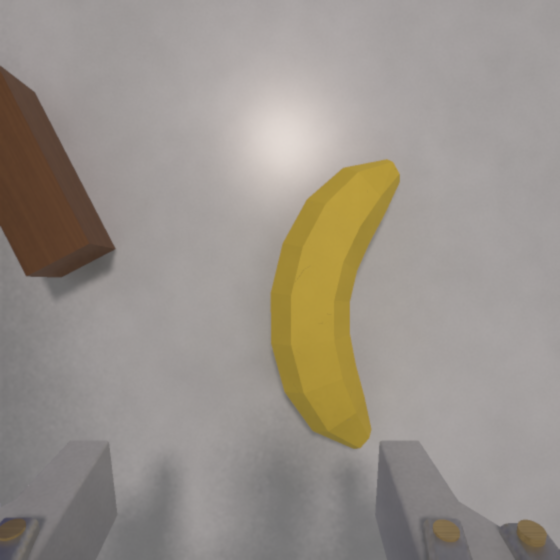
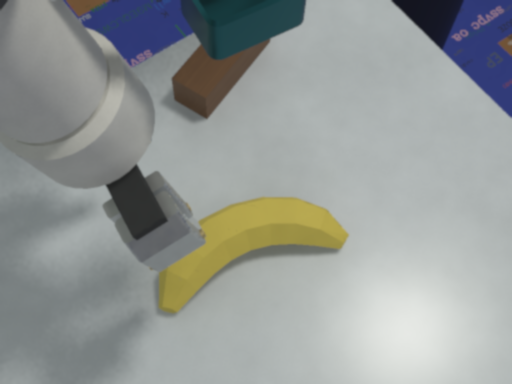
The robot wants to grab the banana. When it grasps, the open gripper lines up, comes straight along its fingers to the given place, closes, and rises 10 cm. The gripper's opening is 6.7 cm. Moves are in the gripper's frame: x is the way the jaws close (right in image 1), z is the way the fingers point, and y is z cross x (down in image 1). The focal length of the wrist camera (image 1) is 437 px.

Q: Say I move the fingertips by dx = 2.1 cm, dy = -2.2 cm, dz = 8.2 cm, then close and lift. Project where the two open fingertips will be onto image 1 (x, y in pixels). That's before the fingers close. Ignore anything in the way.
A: (231, 302) and (390, 301)

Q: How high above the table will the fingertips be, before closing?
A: 1.3 cm

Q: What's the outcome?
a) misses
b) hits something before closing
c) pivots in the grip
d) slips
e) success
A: e
